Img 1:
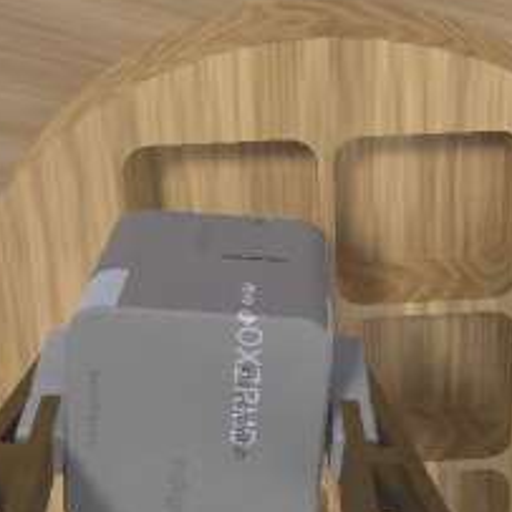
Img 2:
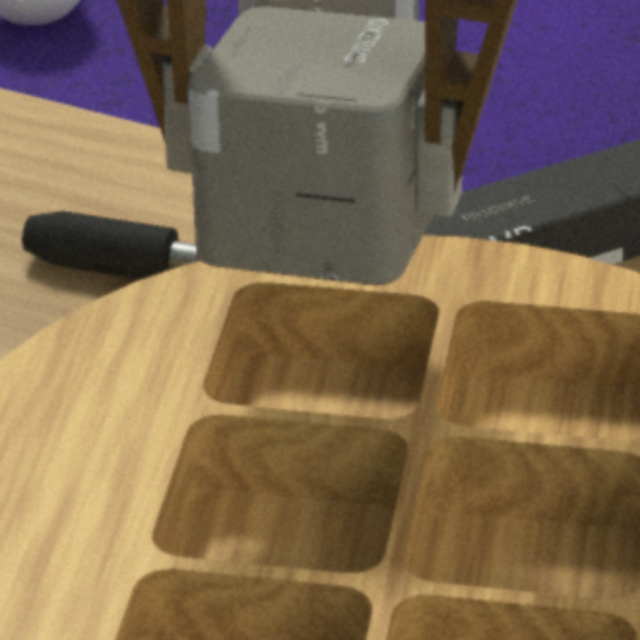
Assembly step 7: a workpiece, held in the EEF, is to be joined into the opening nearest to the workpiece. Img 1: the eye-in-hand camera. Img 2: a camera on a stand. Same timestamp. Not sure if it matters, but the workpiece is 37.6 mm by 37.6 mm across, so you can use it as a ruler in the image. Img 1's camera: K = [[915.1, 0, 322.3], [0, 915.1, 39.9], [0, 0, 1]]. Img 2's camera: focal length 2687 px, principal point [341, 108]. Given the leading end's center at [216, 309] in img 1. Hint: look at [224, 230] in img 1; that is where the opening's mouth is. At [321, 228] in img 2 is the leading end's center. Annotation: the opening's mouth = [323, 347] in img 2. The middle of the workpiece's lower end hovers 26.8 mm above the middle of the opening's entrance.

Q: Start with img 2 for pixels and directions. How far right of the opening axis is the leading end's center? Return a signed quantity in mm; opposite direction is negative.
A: -0.2
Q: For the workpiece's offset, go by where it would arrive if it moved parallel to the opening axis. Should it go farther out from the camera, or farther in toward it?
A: Farther out from the camera, 0.9 mm.
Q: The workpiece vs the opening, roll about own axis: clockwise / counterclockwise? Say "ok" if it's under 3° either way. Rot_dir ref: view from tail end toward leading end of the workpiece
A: Clockwise
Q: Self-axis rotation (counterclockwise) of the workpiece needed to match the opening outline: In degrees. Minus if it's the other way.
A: 6.3
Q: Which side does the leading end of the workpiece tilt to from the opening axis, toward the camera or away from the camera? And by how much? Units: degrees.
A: Toward, 4.8°
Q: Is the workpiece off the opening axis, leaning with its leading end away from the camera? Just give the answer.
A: No
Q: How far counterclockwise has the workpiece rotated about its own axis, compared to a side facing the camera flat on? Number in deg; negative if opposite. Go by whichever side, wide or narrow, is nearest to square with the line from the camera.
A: -16.5
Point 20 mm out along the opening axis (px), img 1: [219, 283]
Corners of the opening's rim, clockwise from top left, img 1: [119, 147], [317, 138], [322, 307], [137, 316]
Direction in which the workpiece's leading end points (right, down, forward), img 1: [-0.02, -0.23, 0.97]
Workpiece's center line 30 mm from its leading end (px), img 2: [317, 76]
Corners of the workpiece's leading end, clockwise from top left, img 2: [254, 173], [442, 194], [393, 288], [193, 264]
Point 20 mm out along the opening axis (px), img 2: [322, 257]
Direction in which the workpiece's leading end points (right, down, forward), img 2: [0.02, 0.90, 0.43]
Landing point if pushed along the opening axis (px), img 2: [322, 350]
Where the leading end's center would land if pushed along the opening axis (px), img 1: [224, 234]
